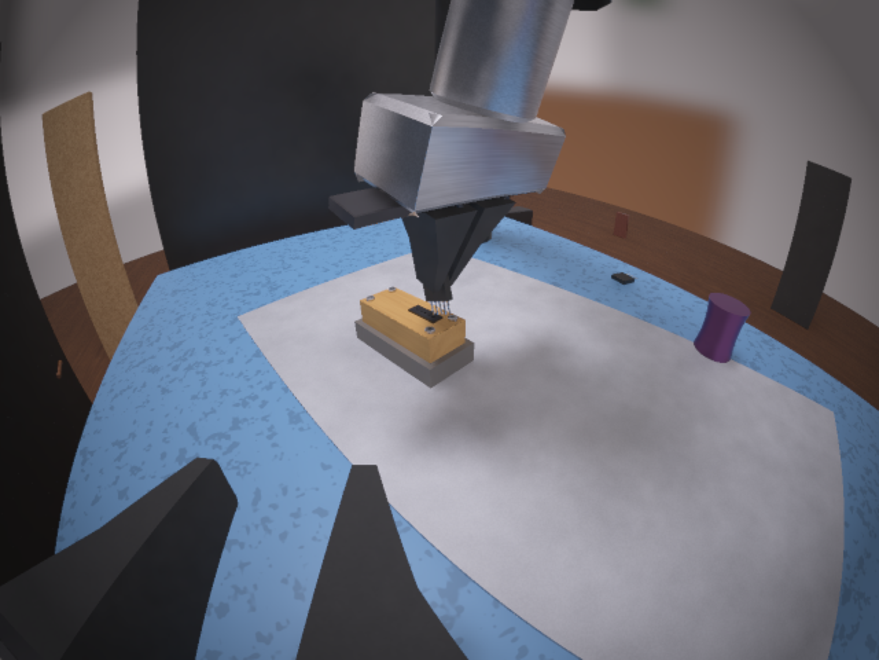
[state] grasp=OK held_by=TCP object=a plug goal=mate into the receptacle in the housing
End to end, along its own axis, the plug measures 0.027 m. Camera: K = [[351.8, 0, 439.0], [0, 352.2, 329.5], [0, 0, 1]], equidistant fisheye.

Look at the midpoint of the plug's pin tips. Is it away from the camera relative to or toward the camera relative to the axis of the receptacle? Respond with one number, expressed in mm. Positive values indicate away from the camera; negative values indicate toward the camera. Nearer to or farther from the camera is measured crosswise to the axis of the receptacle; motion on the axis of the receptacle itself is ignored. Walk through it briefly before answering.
Bottom at (441, 314), receptacle at (425, 312)
Gap along the axis ≈ 4.5 mm
Pushed straight in, it lands at (441, 320)
Its miss has a component of 8.6 px toward the camera
Scale that way ≈ 0.83 px/mm
Offset = 8.6 / 0.83 = 10.4 mm
So: -10.4
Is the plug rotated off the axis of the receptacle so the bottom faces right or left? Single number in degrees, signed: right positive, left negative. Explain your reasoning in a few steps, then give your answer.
Bottom at (441, 314)
10 mm back along its center line: (438, 297)
If it were straight, that would be at (441, 298)
The difference has a component of 2.8 px left
At about 1.76 px/mm, that's 2.8 / 1.76 = 1.6 mm
Its tail end leans asin(1.6 / 10) = 9° that way, so its bottom points right
So: 9
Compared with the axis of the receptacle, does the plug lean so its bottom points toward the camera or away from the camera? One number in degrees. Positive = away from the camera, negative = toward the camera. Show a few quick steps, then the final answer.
If it were straight, the plug would be seen about 61° from end-on
It's seen about 80° from end-on
Its tail end leans 80 - 61 = 19° away from the camera, so its bottom points toward the camera
So: -19
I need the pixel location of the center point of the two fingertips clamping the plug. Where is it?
(434, 283)
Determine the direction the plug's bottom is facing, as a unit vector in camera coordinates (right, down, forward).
[0.19, 0.96, 0.22]
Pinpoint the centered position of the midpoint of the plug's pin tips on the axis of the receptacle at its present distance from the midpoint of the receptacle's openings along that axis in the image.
(424, 306)
